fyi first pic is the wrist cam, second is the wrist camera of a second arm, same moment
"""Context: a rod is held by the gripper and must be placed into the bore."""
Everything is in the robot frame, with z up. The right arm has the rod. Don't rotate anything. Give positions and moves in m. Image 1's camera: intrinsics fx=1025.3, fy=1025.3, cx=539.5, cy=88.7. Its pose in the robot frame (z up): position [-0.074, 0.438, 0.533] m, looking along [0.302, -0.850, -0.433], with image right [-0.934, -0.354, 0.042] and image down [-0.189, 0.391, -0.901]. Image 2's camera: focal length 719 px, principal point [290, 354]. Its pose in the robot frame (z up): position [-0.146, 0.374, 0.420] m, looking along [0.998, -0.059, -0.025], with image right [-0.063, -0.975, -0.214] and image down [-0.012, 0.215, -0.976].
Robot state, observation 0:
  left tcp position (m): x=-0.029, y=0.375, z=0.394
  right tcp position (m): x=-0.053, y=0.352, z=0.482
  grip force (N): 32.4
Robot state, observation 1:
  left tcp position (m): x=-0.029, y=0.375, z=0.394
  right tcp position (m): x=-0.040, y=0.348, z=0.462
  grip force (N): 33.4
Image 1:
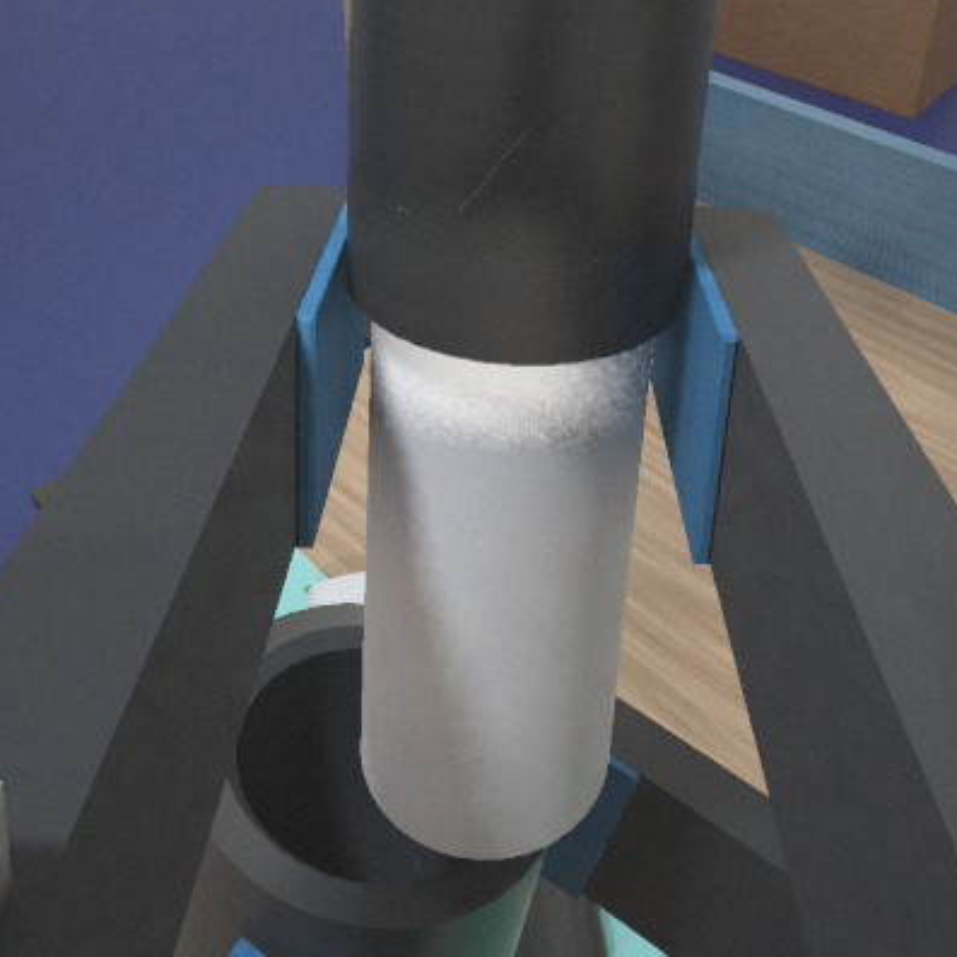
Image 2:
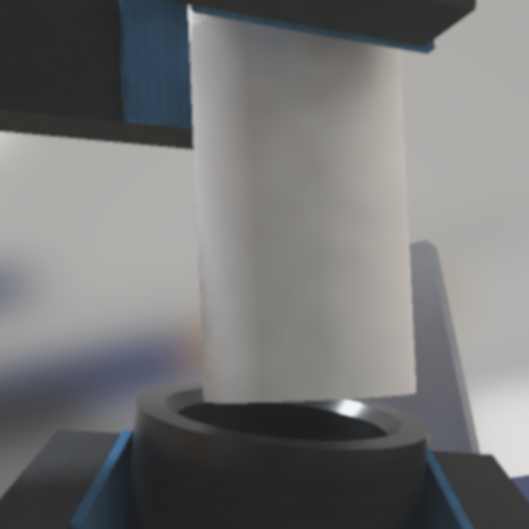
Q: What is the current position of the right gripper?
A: x=-0.040, y=0.348, z=0.462
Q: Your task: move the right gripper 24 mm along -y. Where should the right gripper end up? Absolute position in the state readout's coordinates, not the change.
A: x=-0.040, y=0.324, z=0.462
